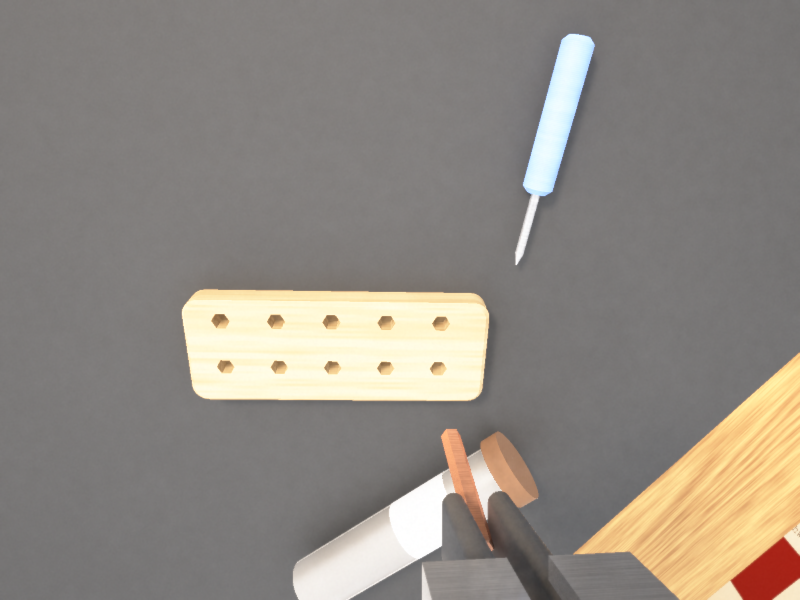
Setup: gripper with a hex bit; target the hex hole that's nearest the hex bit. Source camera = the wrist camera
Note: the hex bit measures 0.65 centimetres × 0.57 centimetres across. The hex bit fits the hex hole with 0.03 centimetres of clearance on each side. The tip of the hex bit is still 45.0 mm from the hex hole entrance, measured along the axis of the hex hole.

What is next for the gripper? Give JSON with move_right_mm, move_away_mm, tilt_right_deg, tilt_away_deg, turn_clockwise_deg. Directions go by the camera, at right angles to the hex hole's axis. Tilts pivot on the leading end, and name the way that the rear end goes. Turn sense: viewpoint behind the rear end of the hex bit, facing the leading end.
{"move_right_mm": -0.2, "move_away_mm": 1.0, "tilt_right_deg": -4, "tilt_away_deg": 0, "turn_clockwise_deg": 0}

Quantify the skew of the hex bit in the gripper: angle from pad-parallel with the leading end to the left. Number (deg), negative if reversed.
0

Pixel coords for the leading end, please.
[450, 435]

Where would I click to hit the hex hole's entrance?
[438, 368]

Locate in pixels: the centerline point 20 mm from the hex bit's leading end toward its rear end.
[461, 475]

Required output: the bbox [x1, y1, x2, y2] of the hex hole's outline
[429, 362, 446, 375]

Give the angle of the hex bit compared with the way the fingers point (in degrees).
21

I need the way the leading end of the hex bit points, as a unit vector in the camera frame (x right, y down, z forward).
[-0.09, -0.38, 0.92]

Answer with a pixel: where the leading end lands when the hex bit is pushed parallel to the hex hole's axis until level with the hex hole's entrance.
[438, 366]

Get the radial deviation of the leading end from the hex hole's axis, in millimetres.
1
